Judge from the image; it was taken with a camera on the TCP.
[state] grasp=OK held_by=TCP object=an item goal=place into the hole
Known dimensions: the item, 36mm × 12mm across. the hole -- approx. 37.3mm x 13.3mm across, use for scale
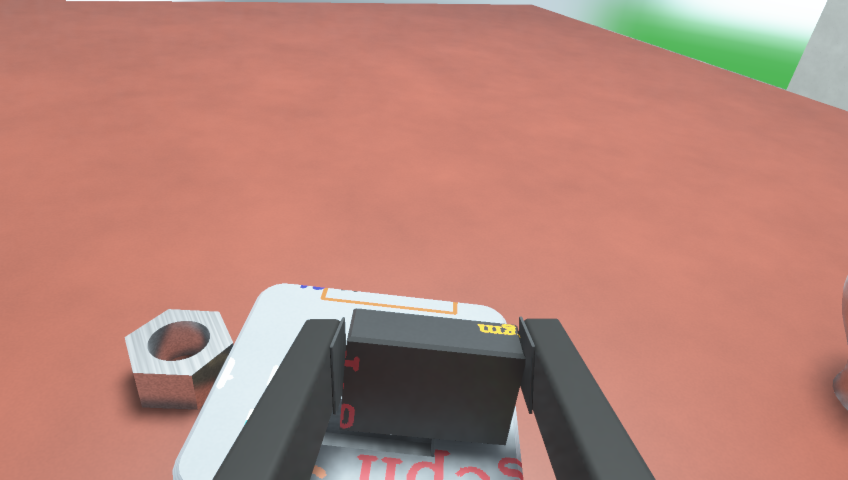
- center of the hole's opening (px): x=354, y=422
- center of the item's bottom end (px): x=422, y=420
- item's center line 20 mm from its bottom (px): x=434, y=347
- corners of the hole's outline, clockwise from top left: x=281, y=391, x=436, y=408, x=434, y=457, x=264, y=438
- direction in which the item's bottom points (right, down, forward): [-0.12, 0.90, 0.41]
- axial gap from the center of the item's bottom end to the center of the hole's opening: 3.1 mm
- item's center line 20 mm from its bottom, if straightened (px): x=431, y=356
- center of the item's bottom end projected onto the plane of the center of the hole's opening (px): x=421, y=429

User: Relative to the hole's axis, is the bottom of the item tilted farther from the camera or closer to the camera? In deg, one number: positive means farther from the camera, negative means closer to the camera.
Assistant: -8

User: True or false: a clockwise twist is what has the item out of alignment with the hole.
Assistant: False

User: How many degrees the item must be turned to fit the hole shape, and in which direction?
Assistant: 3° clockwise
